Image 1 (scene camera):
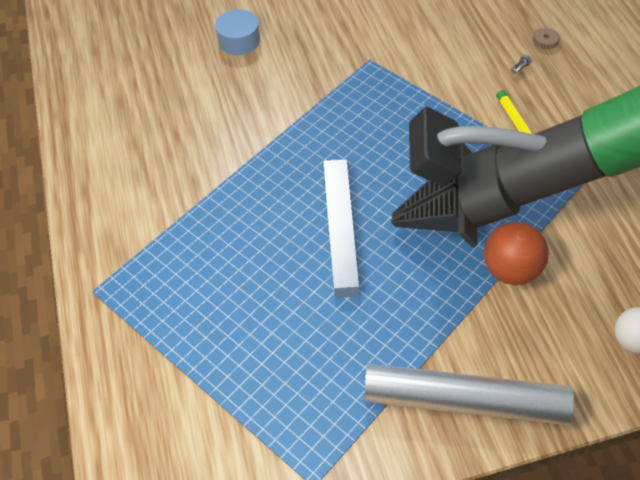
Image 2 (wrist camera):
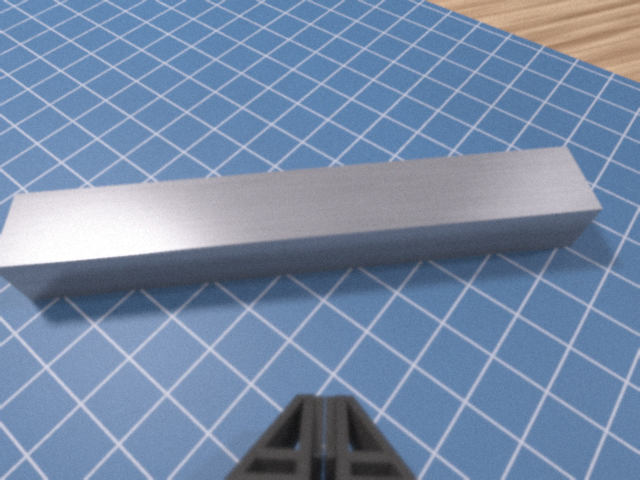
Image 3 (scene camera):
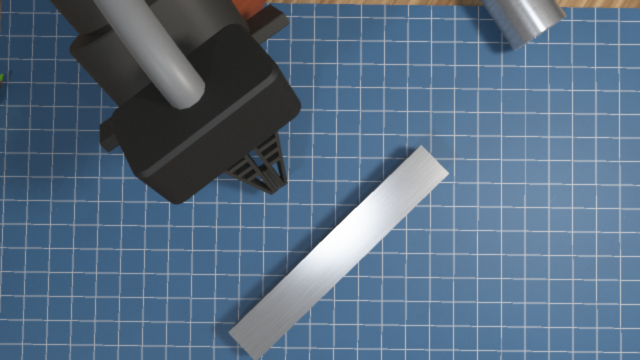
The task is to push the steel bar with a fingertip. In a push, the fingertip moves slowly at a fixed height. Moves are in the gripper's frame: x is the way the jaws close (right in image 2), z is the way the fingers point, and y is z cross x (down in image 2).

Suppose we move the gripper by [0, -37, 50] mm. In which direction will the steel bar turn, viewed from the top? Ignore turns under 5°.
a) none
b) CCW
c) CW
b
